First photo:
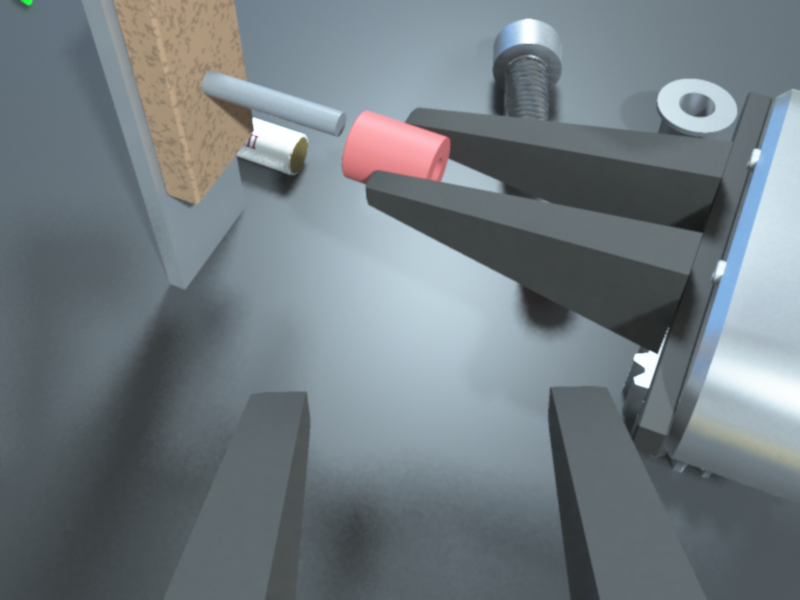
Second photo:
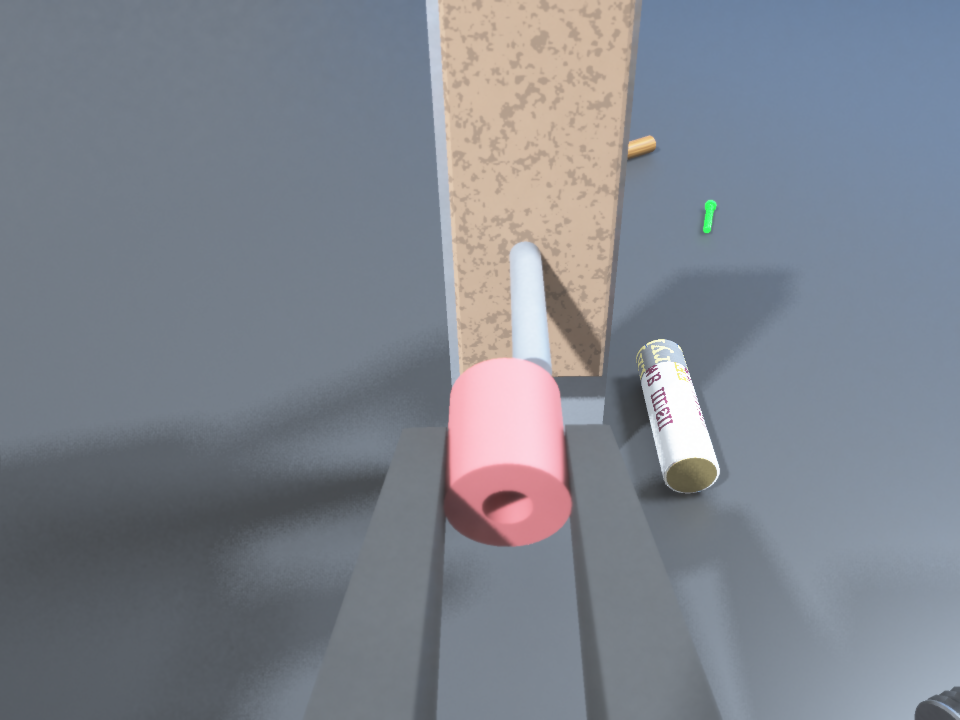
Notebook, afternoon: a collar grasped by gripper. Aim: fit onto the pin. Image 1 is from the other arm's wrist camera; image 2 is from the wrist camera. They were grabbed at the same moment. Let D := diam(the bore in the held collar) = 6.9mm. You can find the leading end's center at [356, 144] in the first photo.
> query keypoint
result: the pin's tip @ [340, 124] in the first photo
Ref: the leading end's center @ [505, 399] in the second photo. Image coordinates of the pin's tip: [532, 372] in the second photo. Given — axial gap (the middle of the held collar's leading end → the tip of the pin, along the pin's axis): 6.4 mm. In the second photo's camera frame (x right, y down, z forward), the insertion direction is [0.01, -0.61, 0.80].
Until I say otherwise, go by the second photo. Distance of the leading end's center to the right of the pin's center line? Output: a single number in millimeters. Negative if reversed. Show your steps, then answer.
Leading end at [505, 399], pin at [532, 372]
Gap along the axis ≈ 6.4 mm
Pushed straight on, it lands at [504, 373]
Its miss has a component of 28.0 px left
Scale that way ≈ 6.16 px/mm
Offset = 28.0 / 6.16 = 4.5 mm
Final answer: -4.5
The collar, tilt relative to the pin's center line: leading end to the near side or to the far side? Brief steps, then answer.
Leading end at [505, 399]
20 mm back along its center line: [507, 499]
If it were straight, that would be at [506, 496]
The difference has a component of 3.0 px to the far side
At about 5.05 px/mm, that's 3.0 / 5.05 = 0.6 mm
Its back end leans asin(0.6 / 20) = 2° that way, so its leading end points to the near side
Final answer: near side
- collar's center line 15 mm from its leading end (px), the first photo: [412, 163]
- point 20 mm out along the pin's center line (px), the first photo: [414, 148]
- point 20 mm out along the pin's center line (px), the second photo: [538, 461]
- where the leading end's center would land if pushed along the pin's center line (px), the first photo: [332, 136]
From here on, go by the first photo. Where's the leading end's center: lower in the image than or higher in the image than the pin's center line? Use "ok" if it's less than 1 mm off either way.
lower
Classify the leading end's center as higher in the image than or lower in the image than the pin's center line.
lower
